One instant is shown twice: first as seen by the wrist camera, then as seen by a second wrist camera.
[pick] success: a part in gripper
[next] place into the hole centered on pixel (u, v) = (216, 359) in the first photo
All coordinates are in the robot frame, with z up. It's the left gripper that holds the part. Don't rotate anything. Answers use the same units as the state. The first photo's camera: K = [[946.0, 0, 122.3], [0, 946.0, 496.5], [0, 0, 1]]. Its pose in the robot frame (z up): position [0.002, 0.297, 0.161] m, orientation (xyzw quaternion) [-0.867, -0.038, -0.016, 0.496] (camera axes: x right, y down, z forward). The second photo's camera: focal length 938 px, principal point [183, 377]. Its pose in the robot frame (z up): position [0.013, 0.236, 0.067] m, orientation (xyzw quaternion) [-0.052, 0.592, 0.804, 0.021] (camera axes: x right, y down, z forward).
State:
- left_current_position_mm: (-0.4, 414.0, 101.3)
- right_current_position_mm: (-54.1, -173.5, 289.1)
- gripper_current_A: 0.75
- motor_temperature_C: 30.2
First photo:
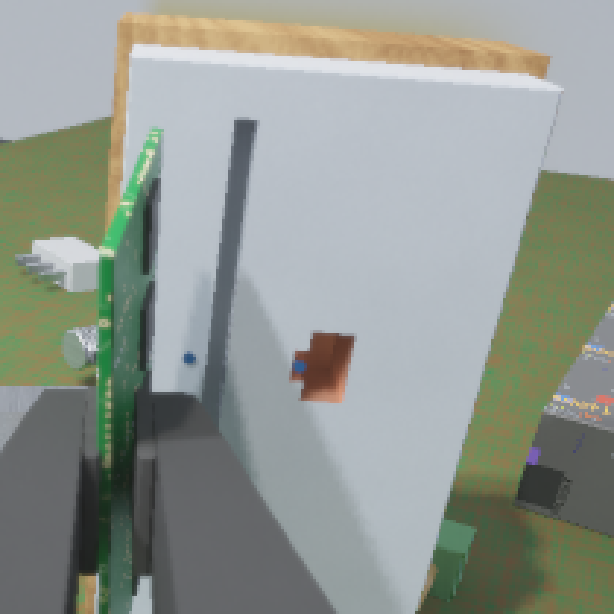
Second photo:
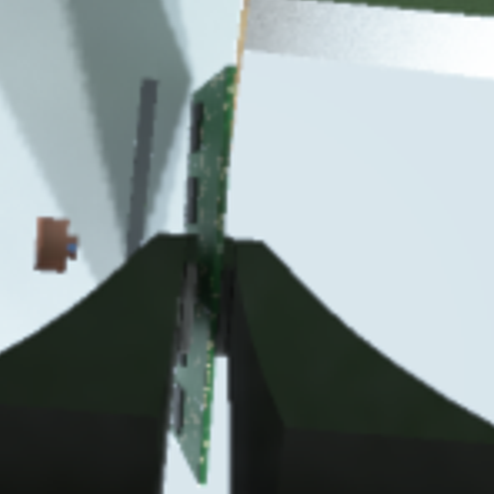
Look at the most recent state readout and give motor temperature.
30.2 C
